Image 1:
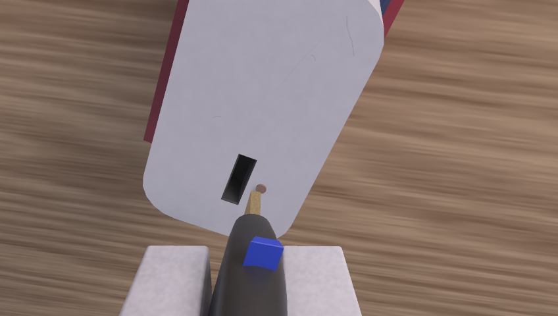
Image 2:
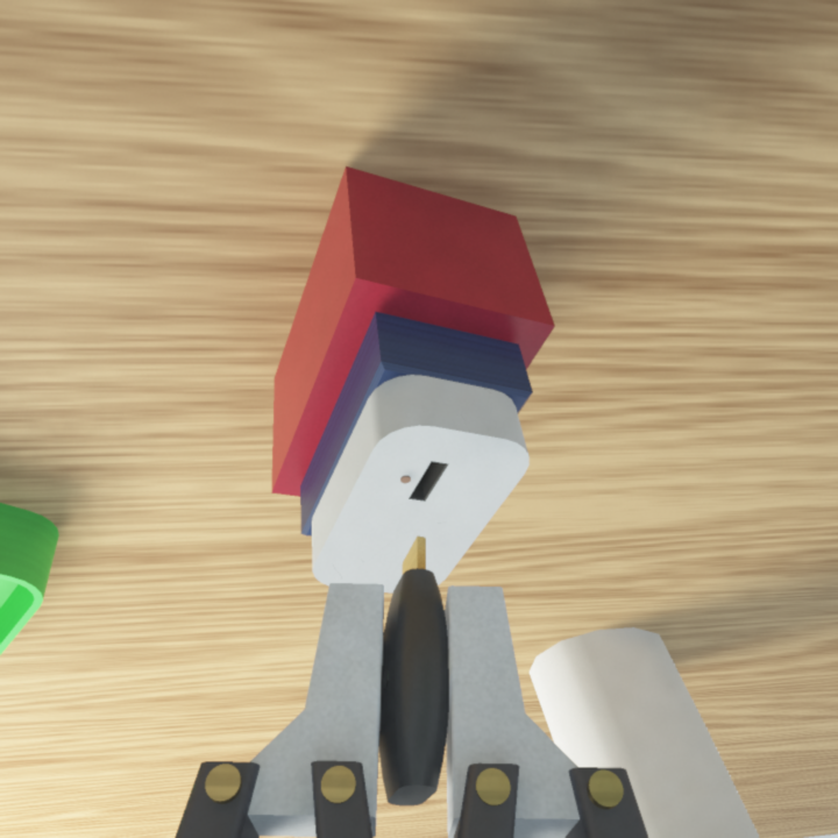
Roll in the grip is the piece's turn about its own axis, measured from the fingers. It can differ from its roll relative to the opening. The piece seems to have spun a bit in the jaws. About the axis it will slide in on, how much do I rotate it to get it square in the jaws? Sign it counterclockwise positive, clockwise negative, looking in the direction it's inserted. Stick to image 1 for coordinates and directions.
14°
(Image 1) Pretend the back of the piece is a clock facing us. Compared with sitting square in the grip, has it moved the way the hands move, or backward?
It has moved the way the hands move, 14°.
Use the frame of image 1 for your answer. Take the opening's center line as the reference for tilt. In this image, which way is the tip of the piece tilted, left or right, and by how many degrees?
Left, 6 degrees
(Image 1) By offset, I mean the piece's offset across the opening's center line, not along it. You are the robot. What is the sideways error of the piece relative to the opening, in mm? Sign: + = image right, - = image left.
+3.2 mm
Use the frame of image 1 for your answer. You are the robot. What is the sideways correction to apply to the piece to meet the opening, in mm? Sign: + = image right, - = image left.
-3.2 mm
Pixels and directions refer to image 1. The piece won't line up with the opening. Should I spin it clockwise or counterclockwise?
Spin it 5° clockwise.
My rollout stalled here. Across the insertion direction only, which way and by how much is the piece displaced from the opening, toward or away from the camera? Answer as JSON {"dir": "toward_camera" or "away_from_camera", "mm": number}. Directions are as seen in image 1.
{"dir": "toward_camera", "mm": 4.1}
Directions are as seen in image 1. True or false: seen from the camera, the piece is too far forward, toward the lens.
True
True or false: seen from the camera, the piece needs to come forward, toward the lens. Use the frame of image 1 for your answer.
False
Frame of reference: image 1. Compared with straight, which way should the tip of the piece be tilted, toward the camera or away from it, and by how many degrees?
Toward the camera, 3°
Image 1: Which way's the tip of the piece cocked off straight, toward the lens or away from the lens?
Away
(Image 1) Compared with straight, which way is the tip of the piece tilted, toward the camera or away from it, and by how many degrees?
Away from the camera, 3°
